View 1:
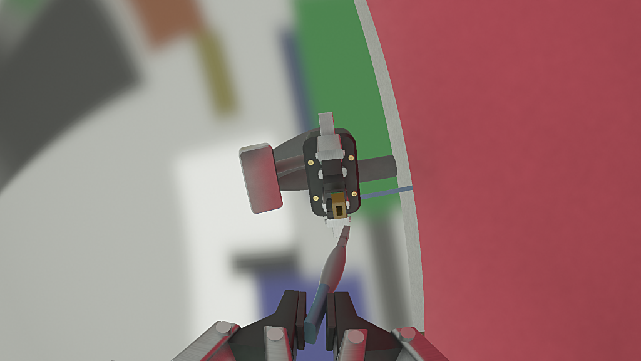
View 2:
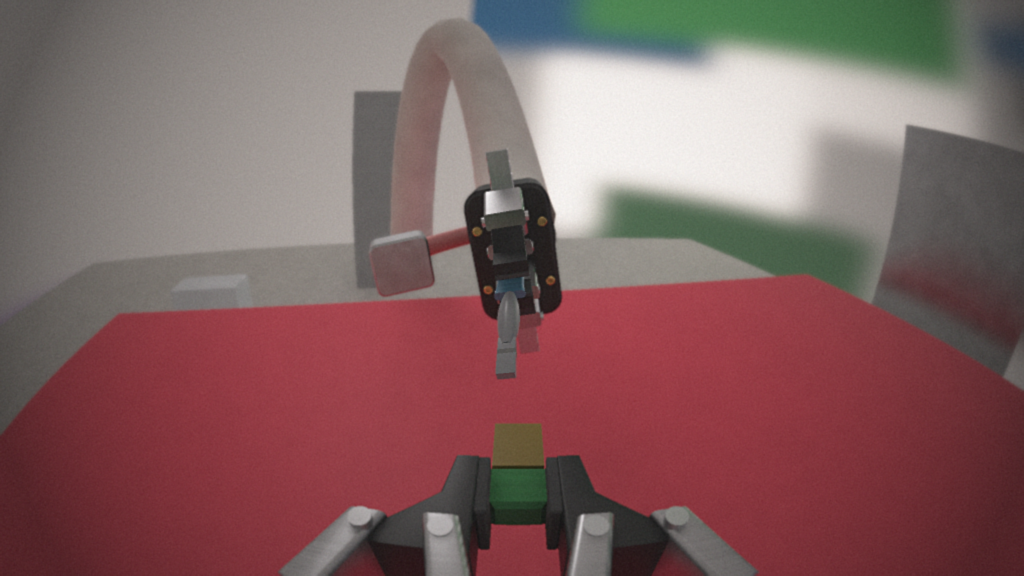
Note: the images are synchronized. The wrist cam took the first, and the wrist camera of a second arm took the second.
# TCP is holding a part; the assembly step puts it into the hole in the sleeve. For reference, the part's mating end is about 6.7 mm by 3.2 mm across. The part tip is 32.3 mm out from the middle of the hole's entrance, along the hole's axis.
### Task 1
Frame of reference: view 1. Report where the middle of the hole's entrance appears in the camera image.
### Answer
(339, 210)
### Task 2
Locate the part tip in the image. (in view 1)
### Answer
(346, 230)
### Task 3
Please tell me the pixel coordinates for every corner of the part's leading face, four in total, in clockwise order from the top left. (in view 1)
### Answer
(344, 224), (350, 225), (349, 236), (343, 235)
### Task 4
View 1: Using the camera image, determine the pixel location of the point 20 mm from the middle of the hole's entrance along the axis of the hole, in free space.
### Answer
(341, 226)
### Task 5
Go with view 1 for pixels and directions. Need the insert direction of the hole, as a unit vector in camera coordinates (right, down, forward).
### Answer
[-0.01, -0.32, 0.95]
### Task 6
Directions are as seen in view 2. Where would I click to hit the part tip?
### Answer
(505, 376)
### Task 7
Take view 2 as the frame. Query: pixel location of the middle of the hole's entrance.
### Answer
(518, 434)
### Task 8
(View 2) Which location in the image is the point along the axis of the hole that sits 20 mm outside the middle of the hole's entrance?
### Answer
(518, 391)
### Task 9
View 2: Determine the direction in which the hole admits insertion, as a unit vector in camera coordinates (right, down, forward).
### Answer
[0.00, 0.34, -0.94]
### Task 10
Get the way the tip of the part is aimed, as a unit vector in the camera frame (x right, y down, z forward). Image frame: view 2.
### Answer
[-0.01, 0.57, -0.82]
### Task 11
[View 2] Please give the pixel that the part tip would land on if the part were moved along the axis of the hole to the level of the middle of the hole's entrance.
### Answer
(502, 440)
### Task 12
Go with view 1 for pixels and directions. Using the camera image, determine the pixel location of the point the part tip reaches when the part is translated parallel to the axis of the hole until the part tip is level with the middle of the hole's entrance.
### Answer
(342, 204)
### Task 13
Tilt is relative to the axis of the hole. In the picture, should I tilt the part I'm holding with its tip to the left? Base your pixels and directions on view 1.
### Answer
Yes
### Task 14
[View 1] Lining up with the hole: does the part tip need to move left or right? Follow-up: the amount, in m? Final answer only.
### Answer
left, 0.0024 m
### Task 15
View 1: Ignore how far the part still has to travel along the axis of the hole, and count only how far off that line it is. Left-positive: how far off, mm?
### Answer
-2.4 mm
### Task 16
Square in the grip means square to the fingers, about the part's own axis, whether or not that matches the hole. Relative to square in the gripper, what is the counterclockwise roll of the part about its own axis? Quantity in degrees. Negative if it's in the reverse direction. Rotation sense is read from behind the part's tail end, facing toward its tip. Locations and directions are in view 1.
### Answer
0
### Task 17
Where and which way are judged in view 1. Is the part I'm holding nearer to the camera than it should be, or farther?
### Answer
It's nearer than it should be.
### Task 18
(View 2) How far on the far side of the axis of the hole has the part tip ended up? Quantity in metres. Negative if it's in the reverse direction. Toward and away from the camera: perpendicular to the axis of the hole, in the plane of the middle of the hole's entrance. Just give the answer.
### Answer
0.0023
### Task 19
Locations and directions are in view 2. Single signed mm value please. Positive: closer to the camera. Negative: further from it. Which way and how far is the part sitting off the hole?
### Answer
-2.3
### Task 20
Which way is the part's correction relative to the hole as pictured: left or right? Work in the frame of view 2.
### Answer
Right
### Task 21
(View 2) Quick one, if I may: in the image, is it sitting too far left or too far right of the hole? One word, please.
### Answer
left
